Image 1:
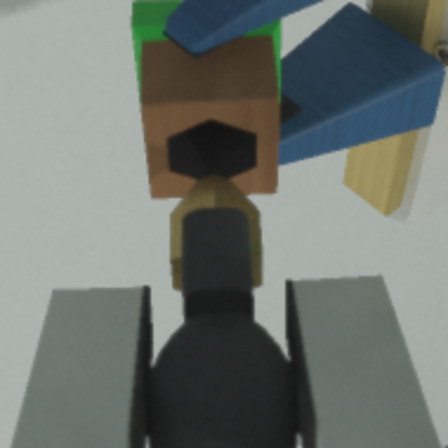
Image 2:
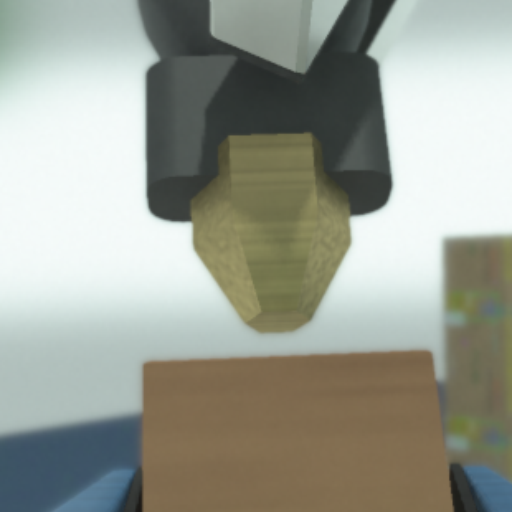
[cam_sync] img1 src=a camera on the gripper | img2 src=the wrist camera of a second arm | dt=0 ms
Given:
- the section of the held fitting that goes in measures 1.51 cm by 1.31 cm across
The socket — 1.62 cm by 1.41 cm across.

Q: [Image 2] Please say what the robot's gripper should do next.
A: It's lined up and straight, so push it straight in.
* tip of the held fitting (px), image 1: (213, 187)
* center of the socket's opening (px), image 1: (212, 153)
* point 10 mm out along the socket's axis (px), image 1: (214, 203)
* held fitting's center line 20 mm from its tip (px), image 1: (218, 297)
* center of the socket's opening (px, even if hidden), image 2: (282, 394)
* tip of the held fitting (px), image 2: (277, 322)
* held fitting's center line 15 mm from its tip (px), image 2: (268, 178)
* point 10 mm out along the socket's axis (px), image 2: (275, 290)
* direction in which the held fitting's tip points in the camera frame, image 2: [0.05, 0.90, -0.42]
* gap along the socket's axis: 6.8 mm
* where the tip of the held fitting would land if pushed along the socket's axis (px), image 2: (282, 394)
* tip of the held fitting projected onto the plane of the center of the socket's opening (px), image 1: (212, 153)

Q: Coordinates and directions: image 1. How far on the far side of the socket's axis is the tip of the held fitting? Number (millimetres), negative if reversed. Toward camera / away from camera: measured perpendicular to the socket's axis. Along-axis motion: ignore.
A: 0.0
